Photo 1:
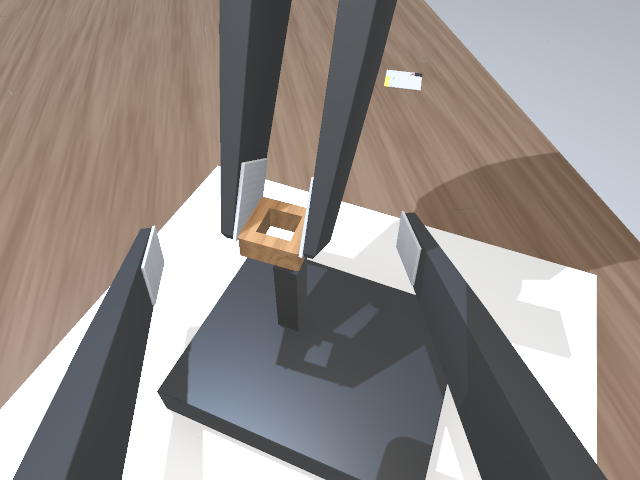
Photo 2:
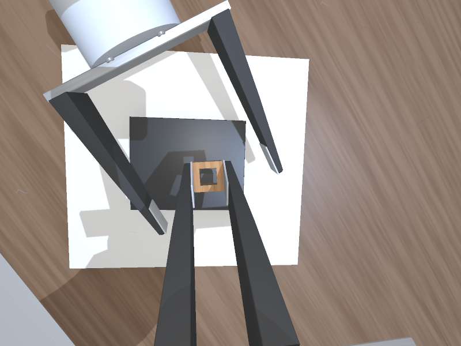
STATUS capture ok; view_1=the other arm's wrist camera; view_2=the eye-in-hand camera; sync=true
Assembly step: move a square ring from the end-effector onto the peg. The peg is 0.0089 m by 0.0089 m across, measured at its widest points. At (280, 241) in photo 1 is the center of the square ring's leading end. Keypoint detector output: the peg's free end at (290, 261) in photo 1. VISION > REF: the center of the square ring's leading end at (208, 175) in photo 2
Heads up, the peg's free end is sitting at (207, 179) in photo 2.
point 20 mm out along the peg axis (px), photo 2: (207, 183)
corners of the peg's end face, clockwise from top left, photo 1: (284, 249), (307, 256), (296, 275), (272, 267)
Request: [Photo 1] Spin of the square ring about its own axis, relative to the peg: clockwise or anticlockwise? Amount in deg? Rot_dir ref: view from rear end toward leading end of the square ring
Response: anticlockwise, 4.5°
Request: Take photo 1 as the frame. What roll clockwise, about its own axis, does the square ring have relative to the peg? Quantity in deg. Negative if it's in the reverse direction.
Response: -4.5
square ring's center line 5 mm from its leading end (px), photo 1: (279, 230)
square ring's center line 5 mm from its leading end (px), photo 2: (208, 176)
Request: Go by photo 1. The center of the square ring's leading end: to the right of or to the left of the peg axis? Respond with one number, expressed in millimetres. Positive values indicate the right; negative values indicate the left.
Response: -3
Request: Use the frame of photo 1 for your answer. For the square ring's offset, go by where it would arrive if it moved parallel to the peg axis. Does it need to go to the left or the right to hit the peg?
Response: right
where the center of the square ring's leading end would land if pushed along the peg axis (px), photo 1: (282, 272)
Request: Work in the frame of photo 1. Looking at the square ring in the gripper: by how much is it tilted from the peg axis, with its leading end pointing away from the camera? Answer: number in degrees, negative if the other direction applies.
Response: -0.3
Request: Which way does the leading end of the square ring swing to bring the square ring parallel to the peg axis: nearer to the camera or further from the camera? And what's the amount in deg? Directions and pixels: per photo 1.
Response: further, 0.3°
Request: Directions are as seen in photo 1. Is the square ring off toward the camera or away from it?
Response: toward
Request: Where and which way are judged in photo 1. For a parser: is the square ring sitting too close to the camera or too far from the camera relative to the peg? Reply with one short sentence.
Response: It is too close to the camera.
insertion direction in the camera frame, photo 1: [-0.02, 0.67, 0.74]
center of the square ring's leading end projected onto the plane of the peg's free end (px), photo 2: (208, 172)
